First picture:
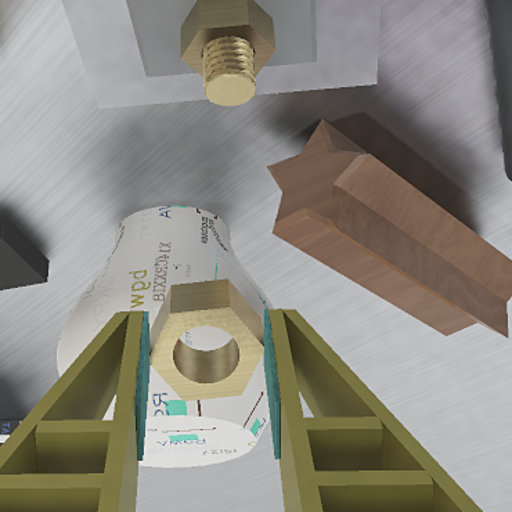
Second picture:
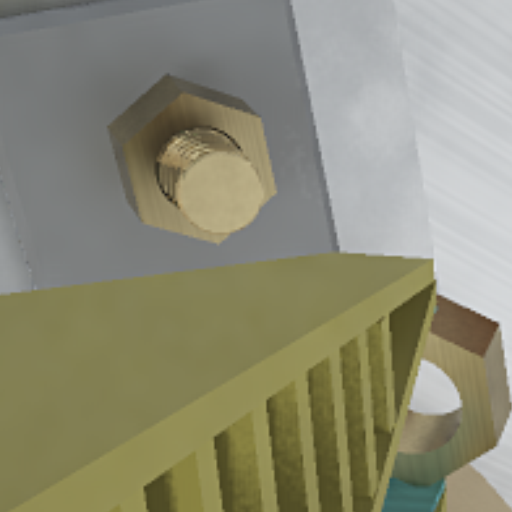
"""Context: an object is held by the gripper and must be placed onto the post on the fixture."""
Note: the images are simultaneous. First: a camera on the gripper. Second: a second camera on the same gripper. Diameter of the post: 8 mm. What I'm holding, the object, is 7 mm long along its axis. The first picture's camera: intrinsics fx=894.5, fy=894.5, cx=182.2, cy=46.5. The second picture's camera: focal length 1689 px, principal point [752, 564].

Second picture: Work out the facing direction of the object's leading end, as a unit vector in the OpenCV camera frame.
[0.06, -0.52, 0.85]

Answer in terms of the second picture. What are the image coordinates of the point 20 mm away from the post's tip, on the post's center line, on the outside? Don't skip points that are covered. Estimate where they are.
[286, 269]

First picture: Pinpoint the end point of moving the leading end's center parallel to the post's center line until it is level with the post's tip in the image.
[199, 120]

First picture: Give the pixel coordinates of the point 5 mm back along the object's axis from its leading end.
[206, 346]

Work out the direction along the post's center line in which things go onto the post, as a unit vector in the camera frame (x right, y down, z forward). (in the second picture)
[-0.49, -0.47, 0.73]

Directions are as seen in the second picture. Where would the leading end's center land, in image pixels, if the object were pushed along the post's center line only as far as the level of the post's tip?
[304, 232]

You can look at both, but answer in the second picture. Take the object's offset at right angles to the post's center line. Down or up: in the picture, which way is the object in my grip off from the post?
down

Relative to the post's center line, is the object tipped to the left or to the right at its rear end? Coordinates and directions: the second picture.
left

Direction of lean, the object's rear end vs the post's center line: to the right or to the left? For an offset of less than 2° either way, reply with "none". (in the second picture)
left

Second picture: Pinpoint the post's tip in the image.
[221, 194]

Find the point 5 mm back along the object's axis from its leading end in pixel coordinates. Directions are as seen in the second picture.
[412, 394]

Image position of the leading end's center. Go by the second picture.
[427, 367]

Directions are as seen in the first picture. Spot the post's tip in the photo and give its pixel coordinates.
[230, 91]

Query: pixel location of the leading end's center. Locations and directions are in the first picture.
[205, 323]
